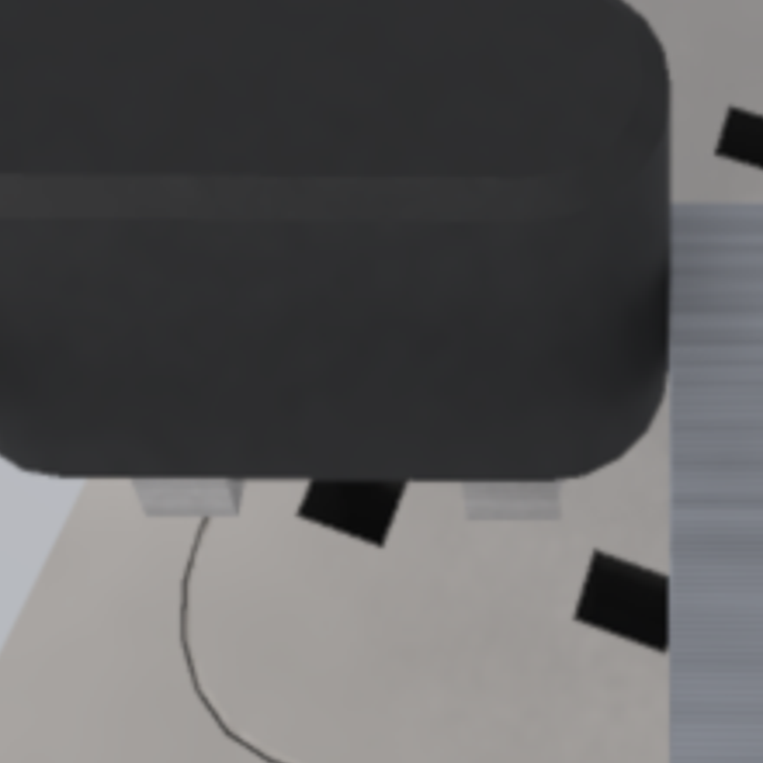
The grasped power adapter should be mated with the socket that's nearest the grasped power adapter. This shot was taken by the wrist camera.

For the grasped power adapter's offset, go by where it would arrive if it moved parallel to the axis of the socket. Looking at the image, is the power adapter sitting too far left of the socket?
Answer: Yes

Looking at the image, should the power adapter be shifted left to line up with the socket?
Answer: No

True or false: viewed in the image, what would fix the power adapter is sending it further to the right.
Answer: True

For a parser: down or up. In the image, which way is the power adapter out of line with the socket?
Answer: up

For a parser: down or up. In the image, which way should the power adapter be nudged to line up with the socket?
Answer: down

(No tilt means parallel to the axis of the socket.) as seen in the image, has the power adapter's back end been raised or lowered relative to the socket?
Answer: it's been raised.

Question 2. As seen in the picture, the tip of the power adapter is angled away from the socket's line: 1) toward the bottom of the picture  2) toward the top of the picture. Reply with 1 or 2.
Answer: 1

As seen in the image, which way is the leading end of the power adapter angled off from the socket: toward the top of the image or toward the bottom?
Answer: bottom

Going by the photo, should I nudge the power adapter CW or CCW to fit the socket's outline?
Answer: Nudge it 17° CW.

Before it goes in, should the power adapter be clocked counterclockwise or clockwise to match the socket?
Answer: clockwise

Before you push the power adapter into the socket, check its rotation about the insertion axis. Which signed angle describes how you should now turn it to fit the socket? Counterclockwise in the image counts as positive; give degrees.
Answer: -17°
